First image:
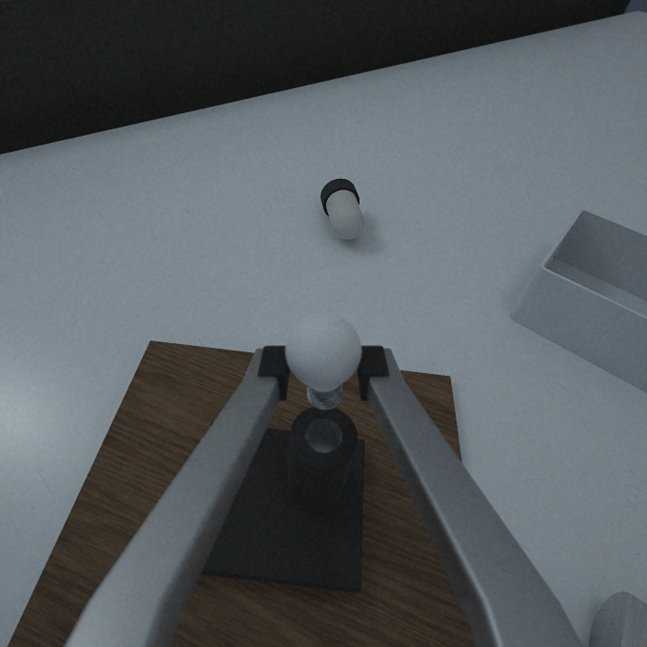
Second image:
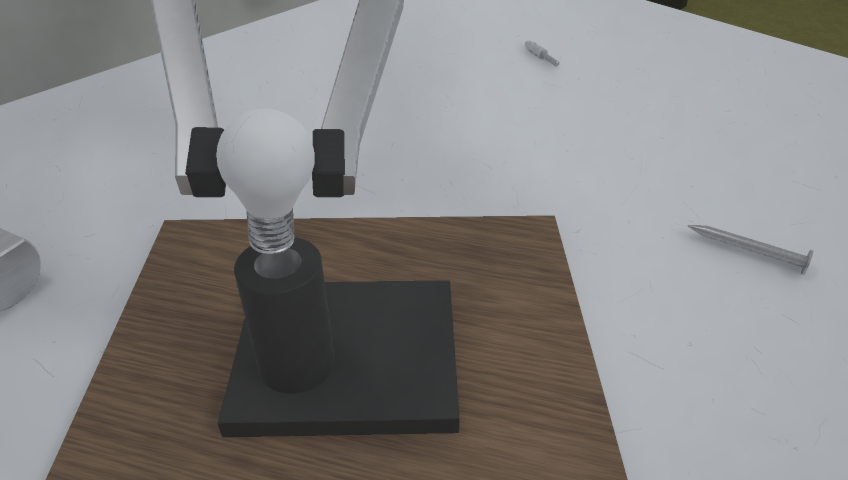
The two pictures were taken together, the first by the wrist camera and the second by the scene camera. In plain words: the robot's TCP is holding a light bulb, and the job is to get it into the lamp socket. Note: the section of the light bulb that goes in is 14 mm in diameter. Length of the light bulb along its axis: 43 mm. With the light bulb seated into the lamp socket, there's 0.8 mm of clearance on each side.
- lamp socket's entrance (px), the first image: (324, 435)
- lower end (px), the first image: (324, 395)
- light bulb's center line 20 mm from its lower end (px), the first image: (323, 367)
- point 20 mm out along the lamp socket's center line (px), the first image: (328, 411)
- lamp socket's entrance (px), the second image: (277, 262)
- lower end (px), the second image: (271, 240)
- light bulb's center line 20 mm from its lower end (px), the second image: (268, 187)
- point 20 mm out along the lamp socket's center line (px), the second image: (269, 215)
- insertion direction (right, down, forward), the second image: [0.00, 0.77, 0.64]
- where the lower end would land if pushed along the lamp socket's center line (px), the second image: (279, 280)
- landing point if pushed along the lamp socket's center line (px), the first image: (321, 416)

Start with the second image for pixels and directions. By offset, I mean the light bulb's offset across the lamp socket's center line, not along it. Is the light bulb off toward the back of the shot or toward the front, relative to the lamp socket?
Toward the front

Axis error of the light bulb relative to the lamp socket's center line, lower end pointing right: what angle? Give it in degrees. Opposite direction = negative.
-5

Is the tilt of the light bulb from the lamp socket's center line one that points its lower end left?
yes

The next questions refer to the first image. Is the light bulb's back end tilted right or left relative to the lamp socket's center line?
left

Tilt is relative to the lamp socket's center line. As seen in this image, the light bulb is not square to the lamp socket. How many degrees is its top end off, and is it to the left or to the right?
5 degrees, to the left

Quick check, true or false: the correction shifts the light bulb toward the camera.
True

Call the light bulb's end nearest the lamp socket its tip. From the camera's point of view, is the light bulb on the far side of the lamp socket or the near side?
The far side

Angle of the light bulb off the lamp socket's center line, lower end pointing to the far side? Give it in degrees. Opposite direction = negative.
1

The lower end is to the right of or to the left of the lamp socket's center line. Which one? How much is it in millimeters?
2.3 mm left
